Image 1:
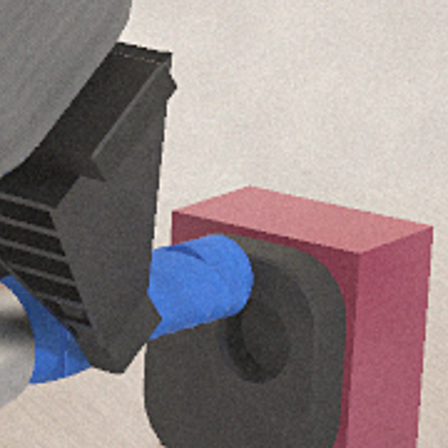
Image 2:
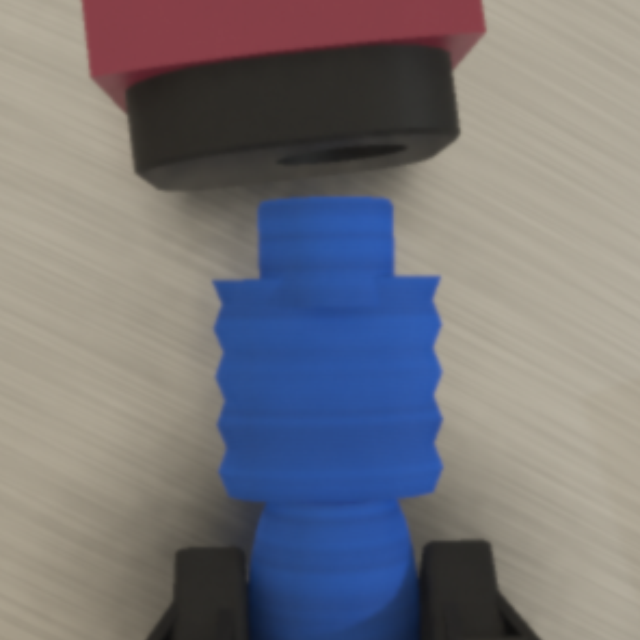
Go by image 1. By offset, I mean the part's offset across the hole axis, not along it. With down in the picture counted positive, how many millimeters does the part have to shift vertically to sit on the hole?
13.2 mm
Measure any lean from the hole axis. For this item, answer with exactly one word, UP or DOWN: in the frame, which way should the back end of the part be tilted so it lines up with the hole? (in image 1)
DOWN
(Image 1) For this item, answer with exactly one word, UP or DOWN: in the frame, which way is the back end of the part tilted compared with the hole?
UP
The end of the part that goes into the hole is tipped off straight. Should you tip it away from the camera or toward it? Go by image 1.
away
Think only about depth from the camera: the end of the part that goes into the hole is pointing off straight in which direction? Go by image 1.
Toward the camera
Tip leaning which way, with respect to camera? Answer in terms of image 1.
Toward the camera.
